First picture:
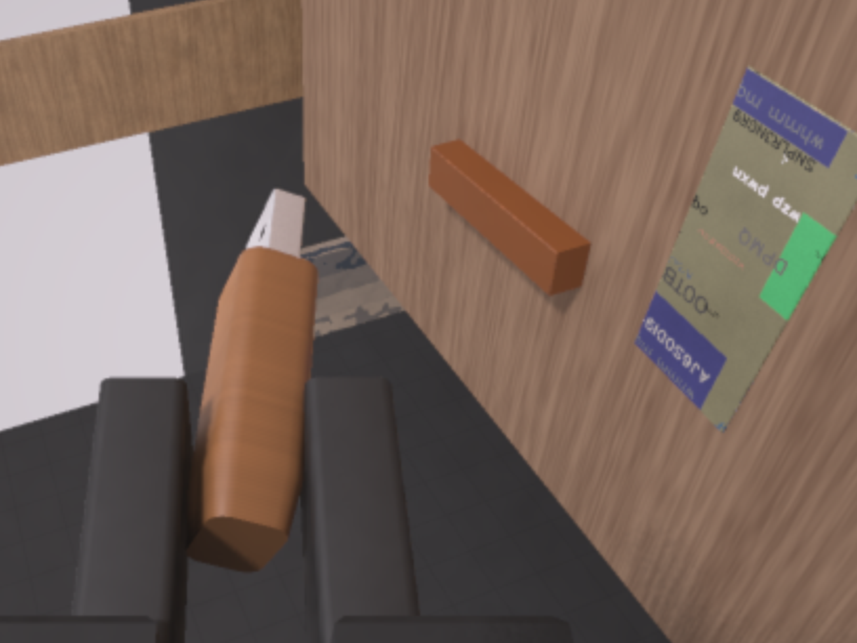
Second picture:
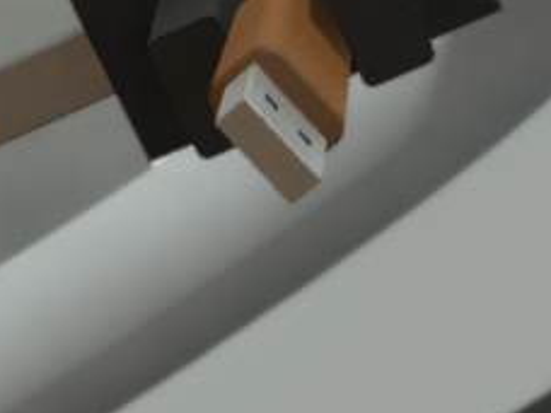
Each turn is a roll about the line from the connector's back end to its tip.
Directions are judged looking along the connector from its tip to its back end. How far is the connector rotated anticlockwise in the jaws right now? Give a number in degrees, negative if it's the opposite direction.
18
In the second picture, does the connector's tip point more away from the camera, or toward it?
toward
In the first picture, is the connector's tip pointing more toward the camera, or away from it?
away
